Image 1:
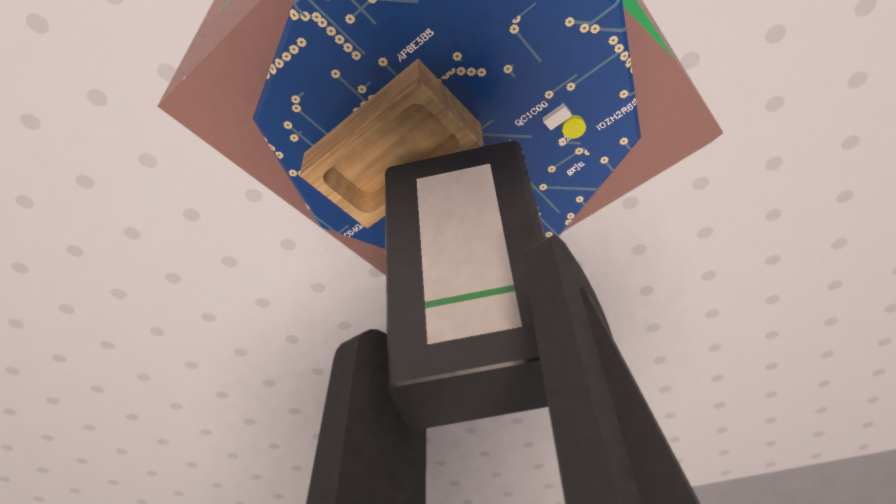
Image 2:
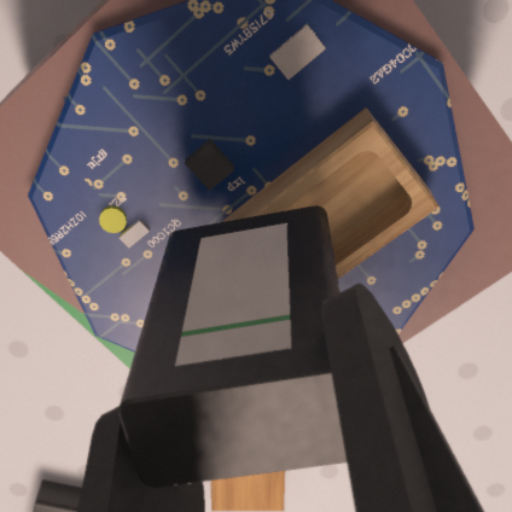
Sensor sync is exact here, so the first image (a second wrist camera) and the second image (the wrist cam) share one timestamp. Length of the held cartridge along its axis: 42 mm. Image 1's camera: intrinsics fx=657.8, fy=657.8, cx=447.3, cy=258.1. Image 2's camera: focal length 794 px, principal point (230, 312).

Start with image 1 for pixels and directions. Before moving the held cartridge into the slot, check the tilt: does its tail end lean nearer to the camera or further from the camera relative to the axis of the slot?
further

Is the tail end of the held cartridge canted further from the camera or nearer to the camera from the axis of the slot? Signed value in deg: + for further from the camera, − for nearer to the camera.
2

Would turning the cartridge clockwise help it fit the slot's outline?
No.

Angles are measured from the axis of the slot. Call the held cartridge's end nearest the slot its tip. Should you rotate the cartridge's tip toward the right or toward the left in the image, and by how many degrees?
Toward the right, 2°

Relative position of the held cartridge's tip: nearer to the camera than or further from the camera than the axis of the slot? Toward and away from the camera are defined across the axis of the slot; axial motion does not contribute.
nearer

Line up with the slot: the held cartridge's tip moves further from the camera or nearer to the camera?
further

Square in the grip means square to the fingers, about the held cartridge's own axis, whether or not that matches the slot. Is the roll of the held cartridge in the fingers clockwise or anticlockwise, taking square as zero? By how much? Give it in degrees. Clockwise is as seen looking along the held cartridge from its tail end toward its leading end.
21 deg clockwise
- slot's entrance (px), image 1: (390, 162)
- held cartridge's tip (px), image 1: (457, 178)
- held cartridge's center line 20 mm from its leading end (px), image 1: (468, 264)
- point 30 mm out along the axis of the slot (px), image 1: (384, 286)
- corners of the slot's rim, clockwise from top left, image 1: (317, 177), (417, 98), (465, 145), (366, 217)
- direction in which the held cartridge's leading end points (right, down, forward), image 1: [-0.08, -0.71, 0.70]
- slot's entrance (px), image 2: (328, 225)
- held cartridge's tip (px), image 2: (252, 252)
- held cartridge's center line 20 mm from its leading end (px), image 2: (248, 321)
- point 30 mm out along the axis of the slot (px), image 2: (353, 330)
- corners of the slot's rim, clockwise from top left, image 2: (240, 243), (369, 144), (418, 206), (290, 297)
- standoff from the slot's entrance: 6.8 mm
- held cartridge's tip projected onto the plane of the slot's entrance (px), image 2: (251, 232)
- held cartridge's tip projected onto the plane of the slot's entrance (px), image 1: (455, 154)

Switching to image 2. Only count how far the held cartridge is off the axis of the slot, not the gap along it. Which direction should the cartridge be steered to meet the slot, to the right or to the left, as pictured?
It should be steered to the right.

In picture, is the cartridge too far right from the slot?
No
